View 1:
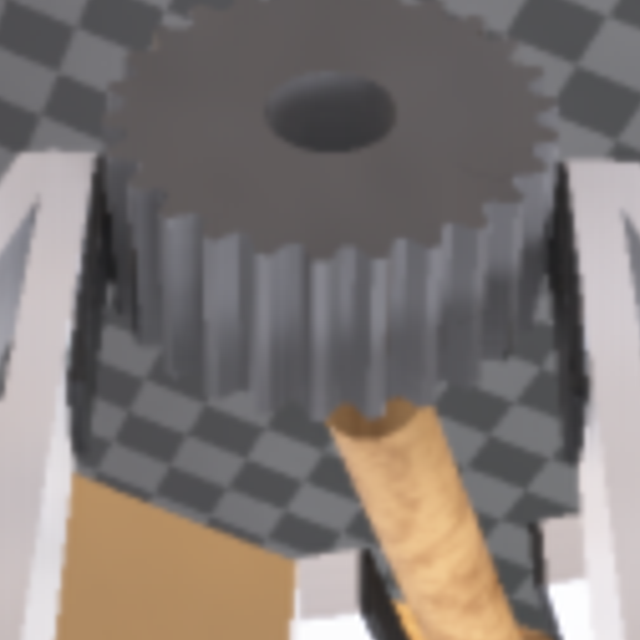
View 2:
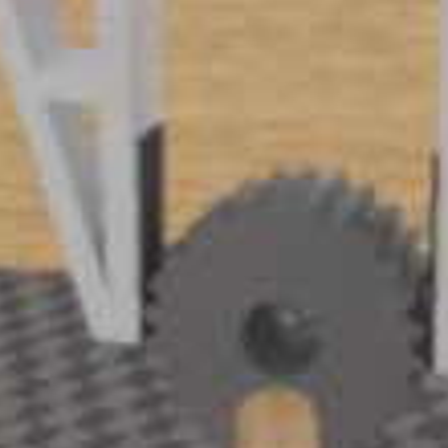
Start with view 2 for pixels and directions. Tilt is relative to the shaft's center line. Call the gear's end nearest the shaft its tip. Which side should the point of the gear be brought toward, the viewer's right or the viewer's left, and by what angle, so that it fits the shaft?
The viewer's right, 14°
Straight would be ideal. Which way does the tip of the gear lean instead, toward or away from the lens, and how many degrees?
Toward the lens, 11°
